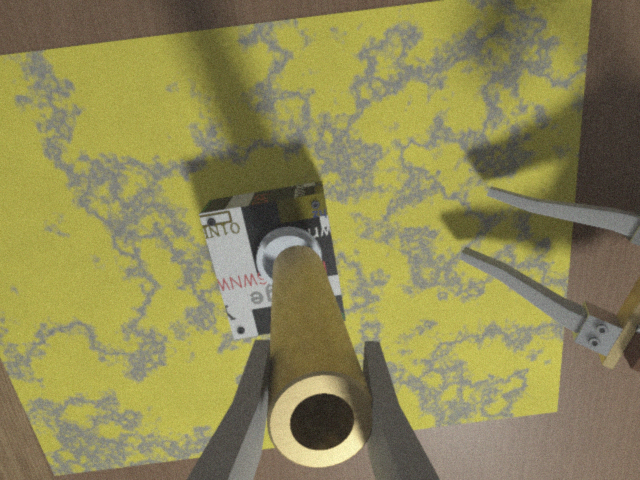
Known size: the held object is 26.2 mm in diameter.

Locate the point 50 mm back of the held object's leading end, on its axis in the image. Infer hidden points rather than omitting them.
(303, 304)
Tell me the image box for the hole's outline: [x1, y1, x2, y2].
[262, 235, 315, 285]
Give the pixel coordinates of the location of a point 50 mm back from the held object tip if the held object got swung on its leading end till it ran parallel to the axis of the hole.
(295, 319)
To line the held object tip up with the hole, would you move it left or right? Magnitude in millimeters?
Left, 5 mm
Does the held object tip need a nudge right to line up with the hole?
No
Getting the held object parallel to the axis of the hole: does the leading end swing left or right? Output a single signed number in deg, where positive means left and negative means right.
-3.1
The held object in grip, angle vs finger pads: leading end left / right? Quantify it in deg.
Left, 5.5 degrees
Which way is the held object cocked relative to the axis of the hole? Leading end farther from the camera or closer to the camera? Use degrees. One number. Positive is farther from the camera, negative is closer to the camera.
+8.0
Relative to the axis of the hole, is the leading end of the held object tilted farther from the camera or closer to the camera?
Farther
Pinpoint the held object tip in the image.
(298, 269)
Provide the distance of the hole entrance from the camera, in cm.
24.3 cm
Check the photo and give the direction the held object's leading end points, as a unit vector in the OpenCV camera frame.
[-0.11, -0.22, 0.97]
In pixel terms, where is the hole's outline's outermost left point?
(262, 259)
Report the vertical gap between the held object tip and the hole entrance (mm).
13 mm
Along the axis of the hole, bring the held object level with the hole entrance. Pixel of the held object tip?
(298, 260)
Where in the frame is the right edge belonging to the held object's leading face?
(323, 271)
